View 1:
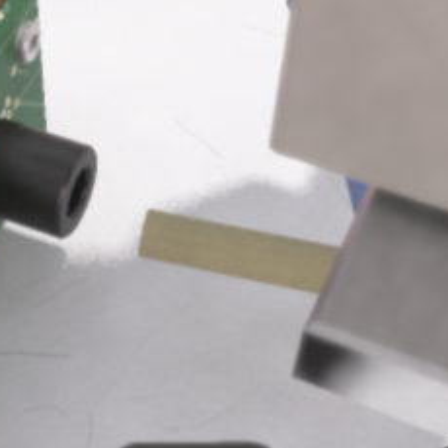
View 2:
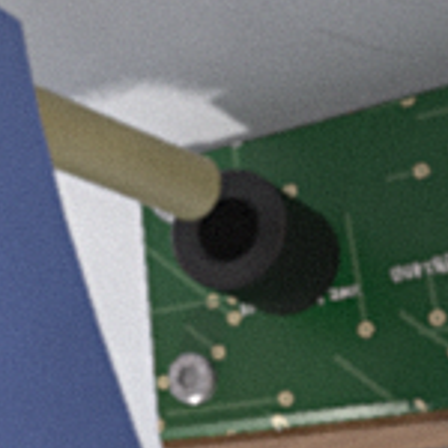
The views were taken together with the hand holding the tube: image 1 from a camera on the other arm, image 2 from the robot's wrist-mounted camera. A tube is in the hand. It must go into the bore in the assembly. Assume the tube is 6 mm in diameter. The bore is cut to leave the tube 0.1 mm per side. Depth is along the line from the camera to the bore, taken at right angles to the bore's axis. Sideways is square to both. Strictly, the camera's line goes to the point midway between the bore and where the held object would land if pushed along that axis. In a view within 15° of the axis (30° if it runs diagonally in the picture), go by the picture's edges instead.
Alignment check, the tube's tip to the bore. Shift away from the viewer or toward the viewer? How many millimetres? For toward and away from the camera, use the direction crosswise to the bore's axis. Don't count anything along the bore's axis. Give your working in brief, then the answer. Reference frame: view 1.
View 1: tip at (143, 232), bore at (79, 193)
View 2: tip at (192, 187), bore at (224, 226)
Let g be the gap along the axis, d the offset away from view 1's camera, and s the offset downward in view 1
s ≈ 2.0 mm
In view 1 it looks 8.8 mm out along the axis: 0.96 g + 0.28 d = 8.8
In view 2 it looks 4.0 mm out along the axis: 0.53 g + 0.82 d - 0.22 s = 4.0
Solving: g = 9.4 mm, d = -0.6 mm
Final answer: 0.6 mm away

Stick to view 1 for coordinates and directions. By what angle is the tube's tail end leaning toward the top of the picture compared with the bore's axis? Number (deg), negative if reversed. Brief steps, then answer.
Tip at (143, 232)
20 mm back along its center line: (312, 267)
If it were straight, that would be at (306, 286)
The difference has a component of 20.6 px toward the top of the picture
At about 8.69 px/mm, that's 20.6 / 8.69 = 2.4 mm
Its tail end leans asin(2.4 / 20) = 7° that way, so its tip points toward the bottom of the picture
Final answer: 7

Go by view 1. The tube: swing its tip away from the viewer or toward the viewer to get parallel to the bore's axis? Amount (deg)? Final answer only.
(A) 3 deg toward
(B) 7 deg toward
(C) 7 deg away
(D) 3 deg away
C

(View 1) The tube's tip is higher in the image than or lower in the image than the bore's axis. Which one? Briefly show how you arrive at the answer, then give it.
Tip at (143, 232), bore at (79, 193)
Gap along the axis ≈ 9.3 mm
Pushed straight in, it lands at (72, 208)
Its miss has a component of 16.6 px toward the bottom of the picture
Scale that way ≈ 8.21 px/mm
Offset = 16.6 / 8.21 = 2.0 mm
Final answer: lower
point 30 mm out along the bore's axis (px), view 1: (318, 272)
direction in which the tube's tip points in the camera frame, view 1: [-0.96, -0.21, 0.18]
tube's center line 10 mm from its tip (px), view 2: (117, 156)
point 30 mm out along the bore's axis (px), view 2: (41, 128)
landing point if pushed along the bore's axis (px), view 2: (242, 215)

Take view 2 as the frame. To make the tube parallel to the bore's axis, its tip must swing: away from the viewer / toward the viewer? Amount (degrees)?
8 deg away

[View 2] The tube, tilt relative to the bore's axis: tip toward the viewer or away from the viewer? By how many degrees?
8 deg toward
